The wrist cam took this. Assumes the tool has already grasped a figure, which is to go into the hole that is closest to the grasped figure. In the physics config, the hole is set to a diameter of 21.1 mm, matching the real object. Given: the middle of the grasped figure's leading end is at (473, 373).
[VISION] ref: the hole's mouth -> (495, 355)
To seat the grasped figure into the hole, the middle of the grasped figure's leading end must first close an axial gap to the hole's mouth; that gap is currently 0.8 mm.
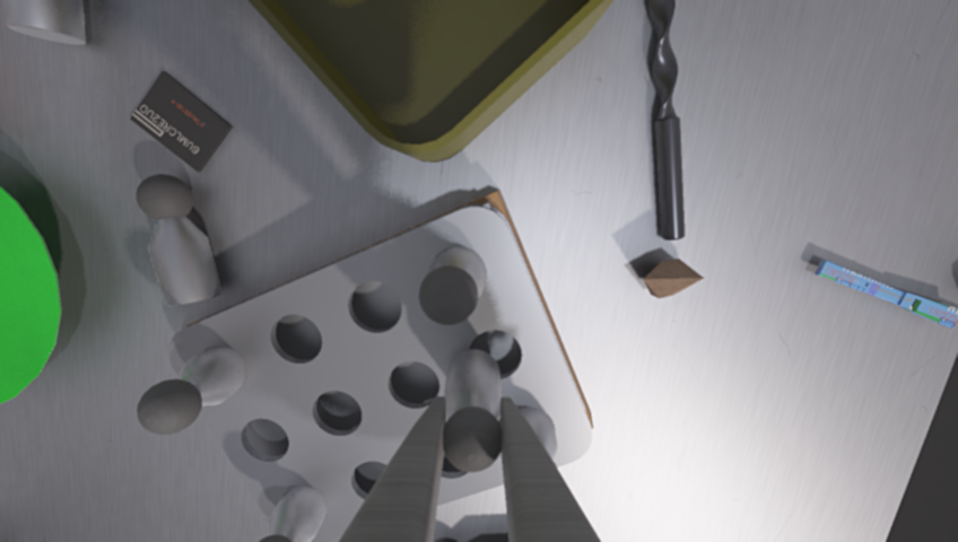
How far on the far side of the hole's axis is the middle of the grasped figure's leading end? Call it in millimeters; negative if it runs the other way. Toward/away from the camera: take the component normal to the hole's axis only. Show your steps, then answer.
Leading end at (473, 373), hole at (495, 355)
Gap along the axis ≈ 0.8 mm
Pushed straight in, it lands at (473, 372)
Its miss has a component of 19.6 px away from the camera
Scale that way ≈ 2.33 px/mm
Offset = 19.6 / 2.33 = 8.4 mm
Answer: 8.4
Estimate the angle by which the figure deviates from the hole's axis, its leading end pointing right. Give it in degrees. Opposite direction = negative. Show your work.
Leading end at (473, 373)
50 mm back along its center line: (472, 455)
If it were straight, that would be at (460, 454)
The difference has a component of 12.0 px right
At about 3.53 px/mm, that's 12.0 / 3.53 = 3.4 mm
Its tail end leans asin(3.4 / 50) = 4° that way, so its leading end points left
Answer: -4
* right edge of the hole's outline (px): (522, 358)
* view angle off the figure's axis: 27°
